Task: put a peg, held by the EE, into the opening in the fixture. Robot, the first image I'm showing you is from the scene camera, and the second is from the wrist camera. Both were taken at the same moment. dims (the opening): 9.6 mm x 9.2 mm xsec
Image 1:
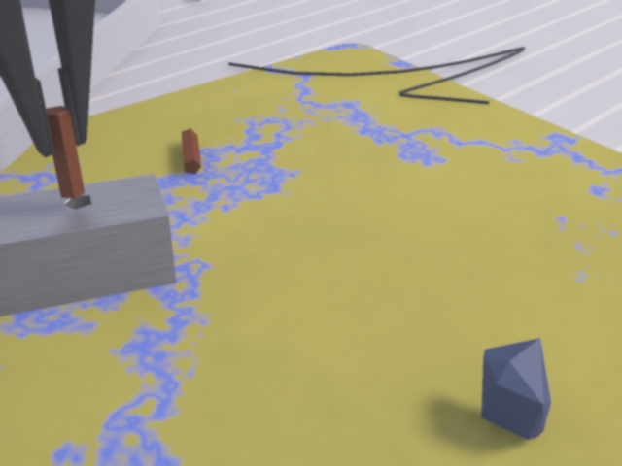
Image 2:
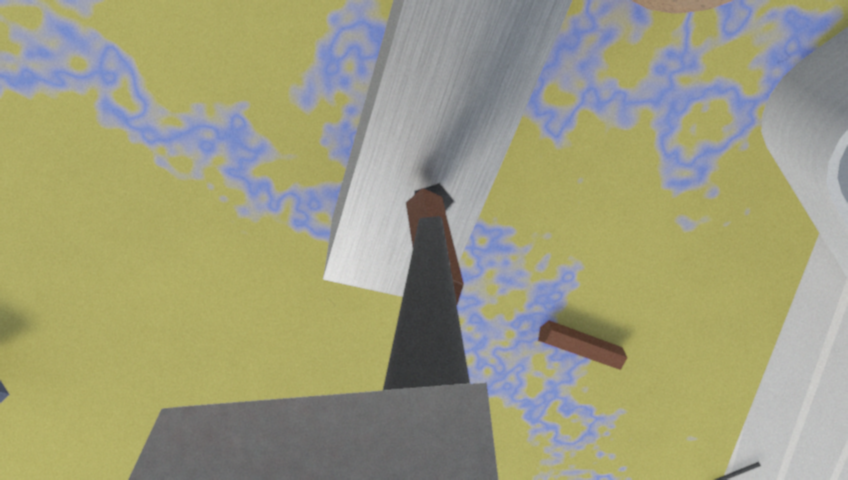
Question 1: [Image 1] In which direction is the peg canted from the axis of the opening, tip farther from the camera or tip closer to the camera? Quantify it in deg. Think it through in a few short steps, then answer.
If it were straight, the peg would be seen about 60° from end-on
It's seen about 63° from end-on
Its tail end leans 63 - 60 = 3° farther from the camera, so its tip points closer to the camera
Answer: 3 degrees closer
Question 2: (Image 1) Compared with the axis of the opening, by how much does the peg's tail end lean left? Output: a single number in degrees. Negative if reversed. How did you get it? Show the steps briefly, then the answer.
Tip at [72, 194]
30 mm back along its center line: [56, 113]
If it were straight, that would be at [57, 115]
The difference has a component of 0.1 px left
At about 3.19 px/mm, that's 0.1 / 3.19 = 0.0 mm
Its tail end leans asin(0.0 / 30) = 0° that way
Answer: 0
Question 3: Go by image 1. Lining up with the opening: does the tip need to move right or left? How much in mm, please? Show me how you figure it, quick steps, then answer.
Tip at [72, 194], opening at [78, 201]
Gap along the axis ≈ 5.1 mm
Pushed straight in, it lands at [74, 206]
Its miss has a component of 4.8 px left
Scale that way ≈ 2.94 px/mm
Offset = 4.8 / 2.94 = 1.6 mm
Answer: 1.6 mm right
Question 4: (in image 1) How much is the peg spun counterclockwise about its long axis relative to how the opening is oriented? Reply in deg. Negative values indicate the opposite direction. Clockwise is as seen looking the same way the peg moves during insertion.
24
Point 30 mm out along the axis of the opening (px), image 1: [64, 125]
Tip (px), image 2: [424, 204]
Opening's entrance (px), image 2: [432, 202]
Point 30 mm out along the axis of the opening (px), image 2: [442, 280]
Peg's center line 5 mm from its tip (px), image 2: [426, 216]
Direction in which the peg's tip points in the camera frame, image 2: [-0.11, -0.56, 0.82]
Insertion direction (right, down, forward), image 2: [-0.06, -0.55, 0.83]
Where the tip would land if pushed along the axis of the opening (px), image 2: [423, 193]
